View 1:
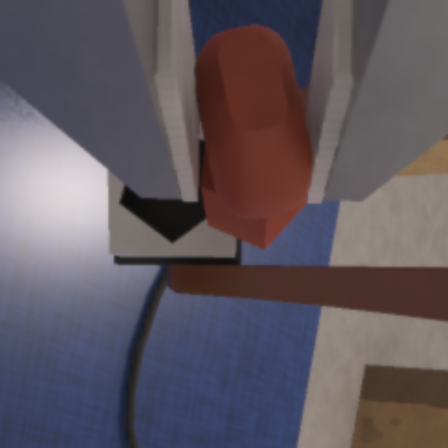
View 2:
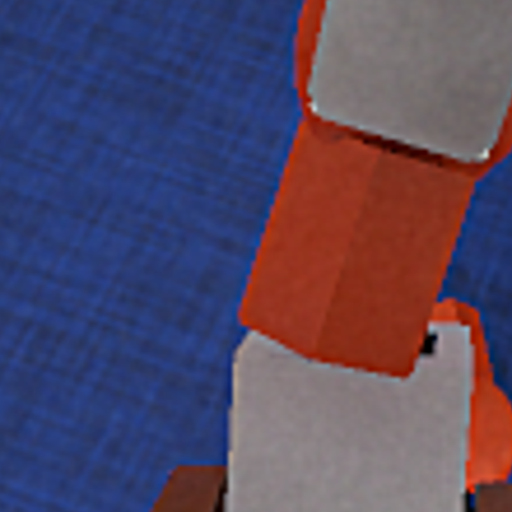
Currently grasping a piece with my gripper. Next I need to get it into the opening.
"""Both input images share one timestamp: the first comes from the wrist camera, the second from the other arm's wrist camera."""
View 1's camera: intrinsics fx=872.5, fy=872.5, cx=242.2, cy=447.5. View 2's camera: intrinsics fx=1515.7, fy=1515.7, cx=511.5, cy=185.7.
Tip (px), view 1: [253, 200]
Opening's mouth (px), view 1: [172, 186]
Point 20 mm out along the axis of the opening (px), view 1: [165, 173]
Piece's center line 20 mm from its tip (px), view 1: [253, 155]
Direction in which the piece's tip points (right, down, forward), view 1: [0.01, 0.06, 1.00]
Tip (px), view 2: [327, 347]
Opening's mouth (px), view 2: [360, 339]
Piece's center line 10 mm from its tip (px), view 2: [359, 247]
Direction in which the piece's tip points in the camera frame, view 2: [-0.32, 0.95, 0.04]
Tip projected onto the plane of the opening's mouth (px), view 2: [326, 367]
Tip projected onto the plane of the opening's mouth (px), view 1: [253, 201]
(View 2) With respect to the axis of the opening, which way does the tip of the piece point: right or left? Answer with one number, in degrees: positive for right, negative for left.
-15
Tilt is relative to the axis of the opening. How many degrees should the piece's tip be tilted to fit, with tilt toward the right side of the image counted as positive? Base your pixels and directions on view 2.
15°
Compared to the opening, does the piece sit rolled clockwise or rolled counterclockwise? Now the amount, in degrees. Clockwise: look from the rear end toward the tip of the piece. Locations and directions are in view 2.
13 degrees counterclockwise
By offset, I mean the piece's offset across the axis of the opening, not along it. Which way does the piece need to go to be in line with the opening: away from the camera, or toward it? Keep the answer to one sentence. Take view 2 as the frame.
It needs to go away from the camera.
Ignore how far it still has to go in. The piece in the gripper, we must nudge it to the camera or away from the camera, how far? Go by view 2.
Away from the camera, 14.0 mm.
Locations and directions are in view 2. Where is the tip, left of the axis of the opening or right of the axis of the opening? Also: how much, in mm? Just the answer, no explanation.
3.3 mm left
